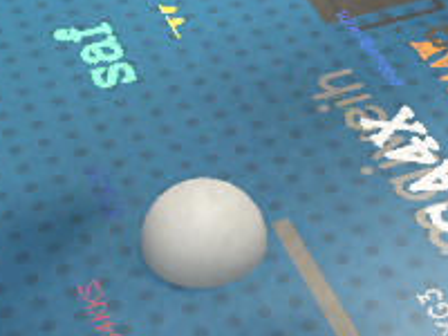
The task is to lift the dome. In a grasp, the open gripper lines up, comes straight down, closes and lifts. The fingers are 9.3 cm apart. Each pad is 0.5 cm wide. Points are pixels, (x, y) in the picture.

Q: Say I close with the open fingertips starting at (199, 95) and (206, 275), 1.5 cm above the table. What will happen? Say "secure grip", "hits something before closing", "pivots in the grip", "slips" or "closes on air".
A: slips
